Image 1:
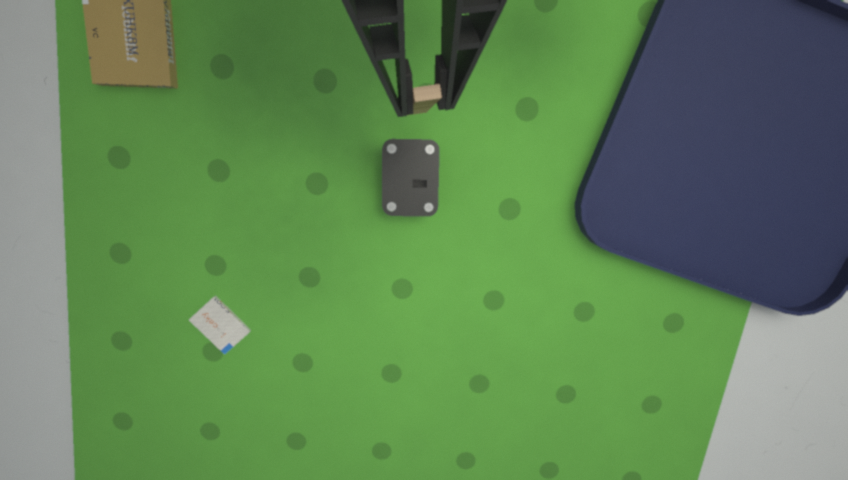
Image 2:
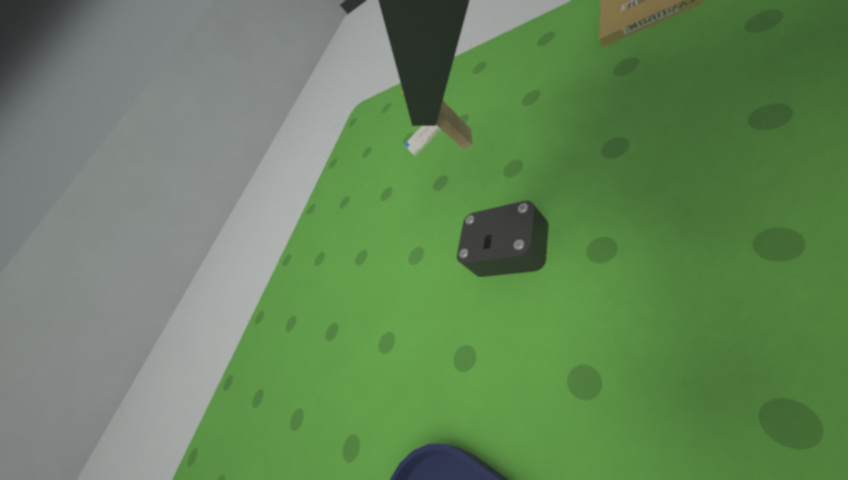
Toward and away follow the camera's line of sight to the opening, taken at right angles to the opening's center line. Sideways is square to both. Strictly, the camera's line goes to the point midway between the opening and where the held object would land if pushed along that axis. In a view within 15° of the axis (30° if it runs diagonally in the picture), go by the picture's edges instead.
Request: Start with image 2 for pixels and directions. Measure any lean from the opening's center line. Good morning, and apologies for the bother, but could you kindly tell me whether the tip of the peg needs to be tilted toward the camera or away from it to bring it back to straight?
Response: Toward
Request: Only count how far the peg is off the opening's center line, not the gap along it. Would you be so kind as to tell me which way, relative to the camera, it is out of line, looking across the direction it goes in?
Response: Toward the camera
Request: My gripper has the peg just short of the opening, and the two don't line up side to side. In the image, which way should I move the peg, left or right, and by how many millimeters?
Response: Left, 24.0 mm
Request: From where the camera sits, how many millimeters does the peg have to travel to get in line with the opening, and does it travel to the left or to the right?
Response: 24.0 mm, to the left
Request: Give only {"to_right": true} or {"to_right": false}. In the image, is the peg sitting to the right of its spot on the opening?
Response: {"to_right": true}
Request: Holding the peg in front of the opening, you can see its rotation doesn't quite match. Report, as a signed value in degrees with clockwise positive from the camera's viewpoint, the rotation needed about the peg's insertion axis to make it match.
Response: +10 degrees
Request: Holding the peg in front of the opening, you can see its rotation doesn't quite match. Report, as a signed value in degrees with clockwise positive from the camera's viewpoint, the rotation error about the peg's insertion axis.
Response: -10 degrees
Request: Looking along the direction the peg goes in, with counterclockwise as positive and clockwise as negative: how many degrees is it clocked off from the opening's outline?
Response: 10°
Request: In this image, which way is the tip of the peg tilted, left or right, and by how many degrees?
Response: Right, 5 degrees
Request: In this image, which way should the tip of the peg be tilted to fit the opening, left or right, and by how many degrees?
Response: Left, 5 degrees
